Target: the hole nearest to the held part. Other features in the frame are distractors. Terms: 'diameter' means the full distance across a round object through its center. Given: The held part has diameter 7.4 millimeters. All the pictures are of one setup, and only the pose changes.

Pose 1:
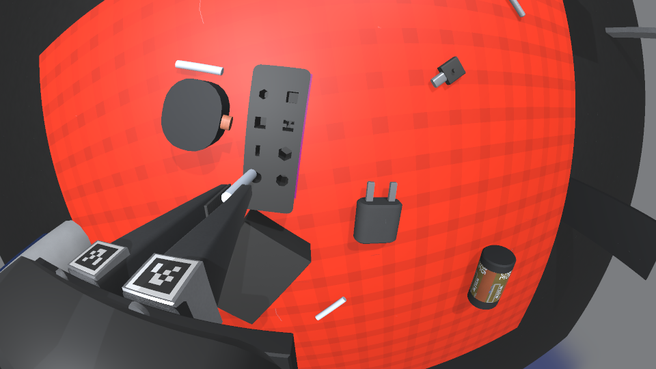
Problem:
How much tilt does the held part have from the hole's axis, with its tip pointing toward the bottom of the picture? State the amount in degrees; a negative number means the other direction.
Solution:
0

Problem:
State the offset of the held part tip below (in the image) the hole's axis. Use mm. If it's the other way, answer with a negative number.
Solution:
-3

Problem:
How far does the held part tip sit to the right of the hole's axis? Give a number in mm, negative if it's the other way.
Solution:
-2
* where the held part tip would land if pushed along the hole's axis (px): (252, 173)
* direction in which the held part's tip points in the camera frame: [0.00, -0.32, 0.95]

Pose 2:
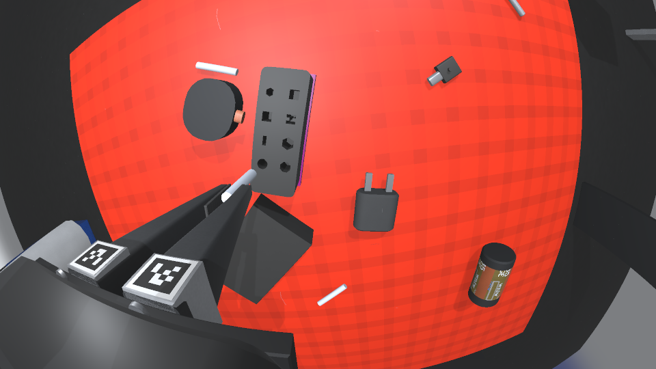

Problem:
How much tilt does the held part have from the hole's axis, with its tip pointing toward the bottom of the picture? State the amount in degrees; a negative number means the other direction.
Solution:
0

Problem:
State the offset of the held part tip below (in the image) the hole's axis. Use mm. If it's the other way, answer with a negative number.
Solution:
0

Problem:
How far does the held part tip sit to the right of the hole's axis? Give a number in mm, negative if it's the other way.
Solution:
0
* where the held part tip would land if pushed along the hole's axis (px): (262, 163)
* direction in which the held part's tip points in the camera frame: [0.00, -0.32, 0.95]

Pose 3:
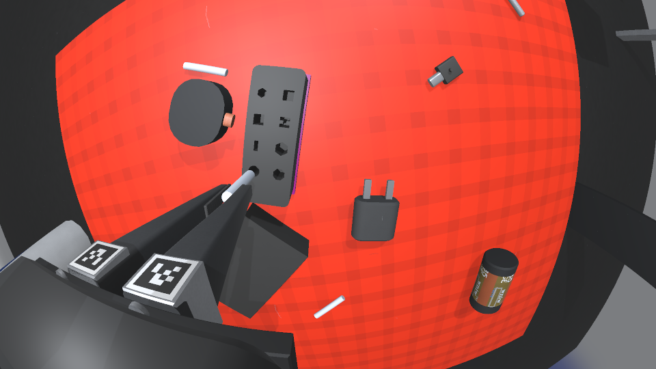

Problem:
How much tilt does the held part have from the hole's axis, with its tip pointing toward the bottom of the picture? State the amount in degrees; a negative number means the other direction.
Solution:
0

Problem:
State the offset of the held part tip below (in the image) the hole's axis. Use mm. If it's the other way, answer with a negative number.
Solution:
0

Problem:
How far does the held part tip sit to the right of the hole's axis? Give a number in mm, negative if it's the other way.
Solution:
0
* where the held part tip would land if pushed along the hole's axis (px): (253, 171)
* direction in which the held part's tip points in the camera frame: [-0.04, -0.30, 0.95]
